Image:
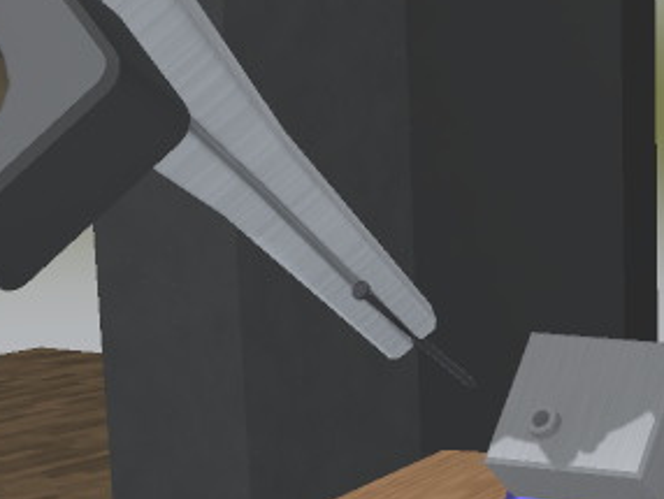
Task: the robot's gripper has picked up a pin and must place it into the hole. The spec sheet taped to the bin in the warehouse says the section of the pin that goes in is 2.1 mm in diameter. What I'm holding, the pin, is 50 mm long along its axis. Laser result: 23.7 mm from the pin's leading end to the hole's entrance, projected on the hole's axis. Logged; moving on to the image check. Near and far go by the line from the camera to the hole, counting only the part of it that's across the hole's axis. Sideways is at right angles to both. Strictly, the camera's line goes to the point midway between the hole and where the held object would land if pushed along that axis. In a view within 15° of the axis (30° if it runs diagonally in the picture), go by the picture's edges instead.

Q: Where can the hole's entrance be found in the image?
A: (540, 418)
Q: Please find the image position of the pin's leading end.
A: (476, 387)
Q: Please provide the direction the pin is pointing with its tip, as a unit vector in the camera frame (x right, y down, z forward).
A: [0.41, 0.36, 0.84]
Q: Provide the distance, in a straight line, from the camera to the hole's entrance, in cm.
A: 60.4 cm
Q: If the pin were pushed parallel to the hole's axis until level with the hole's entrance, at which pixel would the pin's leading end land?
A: (517, 435)
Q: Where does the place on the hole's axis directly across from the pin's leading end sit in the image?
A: (500, 370)
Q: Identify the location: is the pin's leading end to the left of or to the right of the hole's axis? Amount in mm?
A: 7.4 mm left
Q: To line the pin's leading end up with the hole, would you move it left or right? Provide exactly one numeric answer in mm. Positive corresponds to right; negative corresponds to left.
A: +7.4
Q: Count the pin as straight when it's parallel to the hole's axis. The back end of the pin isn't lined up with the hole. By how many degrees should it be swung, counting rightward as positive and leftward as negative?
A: +6.5°
